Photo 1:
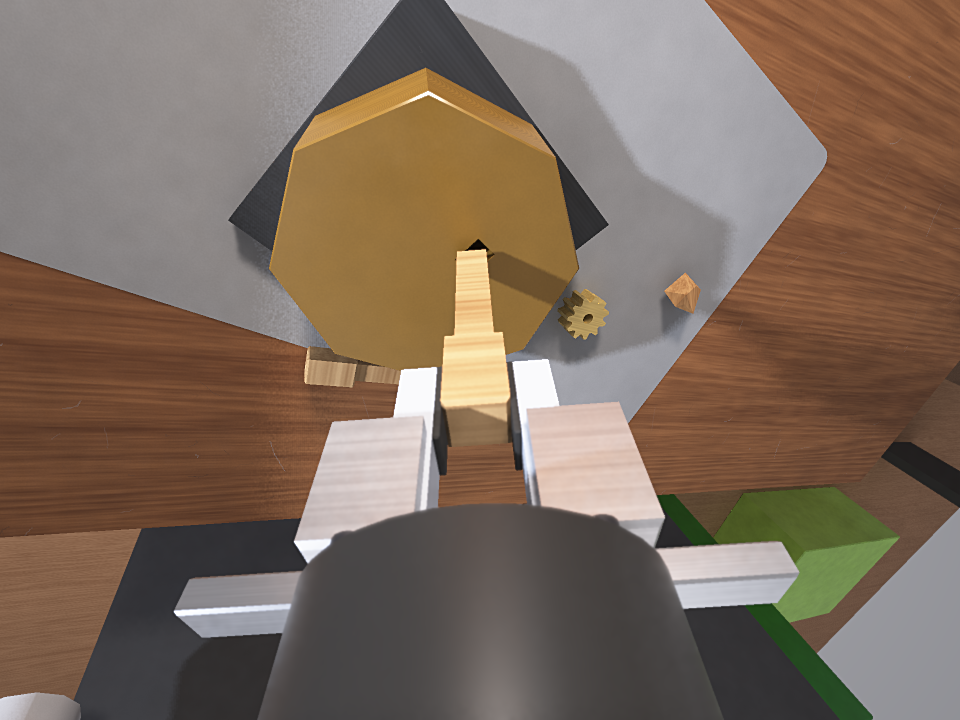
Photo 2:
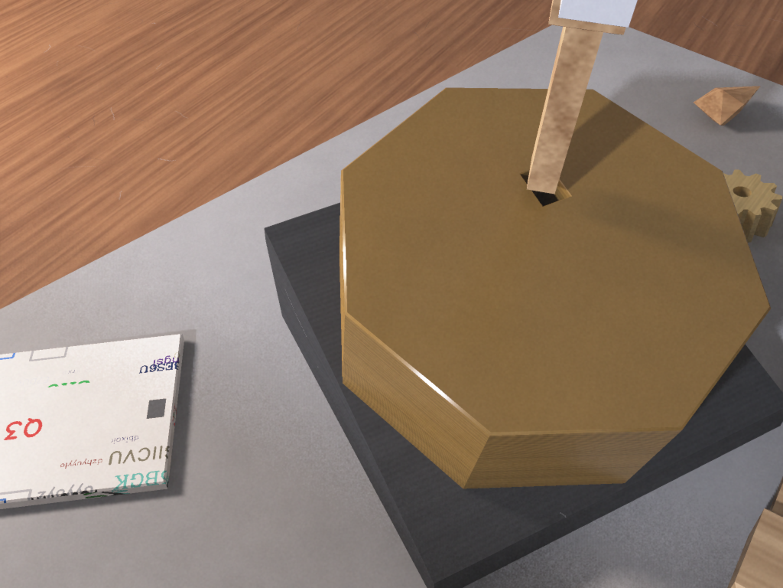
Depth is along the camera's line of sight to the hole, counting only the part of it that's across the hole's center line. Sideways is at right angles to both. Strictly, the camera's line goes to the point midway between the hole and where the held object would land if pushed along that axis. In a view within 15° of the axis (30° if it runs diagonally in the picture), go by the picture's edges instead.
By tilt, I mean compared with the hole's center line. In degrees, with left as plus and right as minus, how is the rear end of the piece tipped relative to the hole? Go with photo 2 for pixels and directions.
+3.1°
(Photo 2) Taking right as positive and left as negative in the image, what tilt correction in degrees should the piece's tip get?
-3.1°
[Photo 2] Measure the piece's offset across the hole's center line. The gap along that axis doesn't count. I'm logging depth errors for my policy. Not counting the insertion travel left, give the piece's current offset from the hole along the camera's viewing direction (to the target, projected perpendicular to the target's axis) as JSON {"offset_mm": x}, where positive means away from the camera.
{"offset_mm": -1.5}
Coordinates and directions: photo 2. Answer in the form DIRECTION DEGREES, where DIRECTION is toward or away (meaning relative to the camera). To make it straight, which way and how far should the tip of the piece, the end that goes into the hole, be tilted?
toward 4.9
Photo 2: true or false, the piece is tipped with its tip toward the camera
false
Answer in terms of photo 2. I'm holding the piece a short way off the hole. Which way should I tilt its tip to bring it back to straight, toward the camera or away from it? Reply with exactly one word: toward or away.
toward
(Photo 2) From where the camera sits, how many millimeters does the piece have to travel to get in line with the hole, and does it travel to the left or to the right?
1.5 mm, to the right
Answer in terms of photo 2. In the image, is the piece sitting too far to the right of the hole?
No
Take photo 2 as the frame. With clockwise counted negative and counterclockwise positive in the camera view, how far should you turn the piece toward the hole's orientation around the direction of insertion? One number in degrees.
+37.7°
